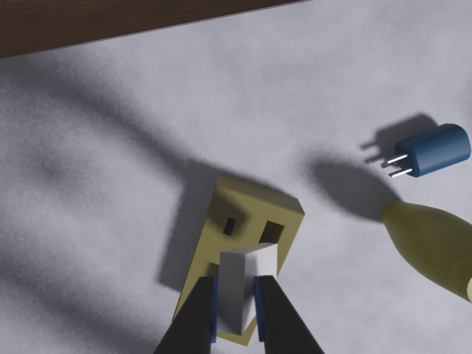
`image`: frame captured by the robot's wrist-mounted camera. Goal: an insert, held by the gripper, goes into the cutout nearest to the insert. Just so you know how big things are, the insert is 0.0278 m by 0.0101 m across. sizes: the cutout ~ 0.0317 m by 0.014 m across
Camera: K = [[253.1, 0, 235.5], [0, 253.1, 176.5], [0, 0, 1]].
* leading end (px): (269, 262)
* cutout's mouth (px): (268, 240)
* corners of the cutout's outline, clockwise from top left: (267, 220), (283, 226), (270, 258), (254, 253)
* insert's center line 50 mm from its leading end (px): (255, 273)
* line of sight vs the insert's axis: 11 deg
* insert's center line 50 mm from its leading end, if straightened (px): (275, 317)
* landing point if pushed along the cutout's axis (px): (267, 242)
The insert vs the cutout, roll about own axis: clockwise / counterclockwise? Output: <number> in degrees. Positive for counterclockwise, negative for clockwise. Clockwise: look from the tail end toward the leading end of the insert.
+19
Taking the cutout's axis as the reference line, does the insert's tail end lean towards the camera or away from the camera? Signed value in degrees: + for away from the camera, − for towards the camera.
-27
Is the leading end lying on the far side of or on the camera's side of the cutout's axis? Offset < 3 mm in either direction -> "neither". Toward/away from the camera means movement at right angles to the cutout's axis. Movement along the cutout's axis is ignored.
neither
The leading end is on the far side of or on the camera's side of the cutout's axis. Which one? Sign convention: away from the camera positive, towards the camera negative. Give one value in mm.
+2
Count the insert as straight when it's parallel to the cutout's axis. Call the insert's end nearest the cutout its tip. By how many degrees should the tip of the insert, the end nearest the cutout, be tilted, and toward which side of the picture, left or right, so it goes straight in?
9° to the left
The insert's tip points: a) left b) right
b
